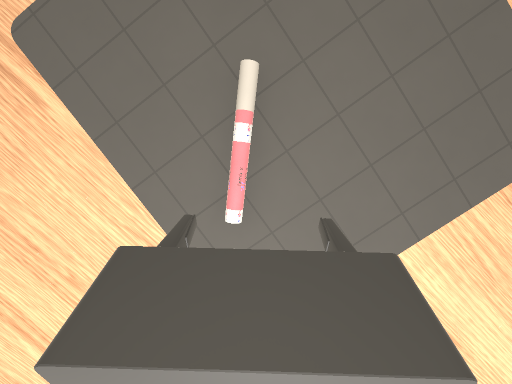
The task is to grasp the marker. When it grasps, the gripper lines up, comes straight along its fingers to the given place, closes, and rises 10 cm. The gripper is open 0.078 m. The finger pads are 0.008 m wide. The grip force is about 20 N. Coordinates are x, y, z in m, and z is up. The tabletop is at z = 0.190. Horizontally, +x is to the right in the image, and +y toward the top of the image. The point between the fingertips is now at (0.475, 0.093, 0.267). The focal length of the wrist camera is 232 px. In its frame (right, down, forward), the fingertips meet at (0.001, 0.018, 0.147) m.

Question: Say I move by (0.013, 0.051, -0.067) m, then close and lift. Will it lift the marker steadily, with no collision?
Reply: Yes.
